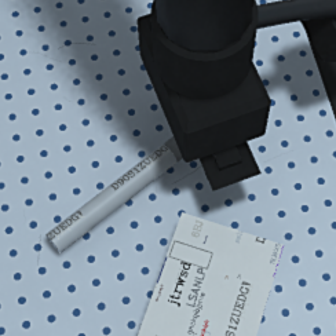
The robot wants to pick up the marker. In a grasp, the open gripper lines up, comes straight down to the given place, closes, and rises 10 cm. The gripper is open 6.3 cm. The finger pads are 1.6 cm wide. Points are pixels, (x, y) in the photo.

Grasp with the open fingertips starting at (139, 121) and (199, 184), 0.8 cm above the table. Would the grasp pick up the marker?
Yes.
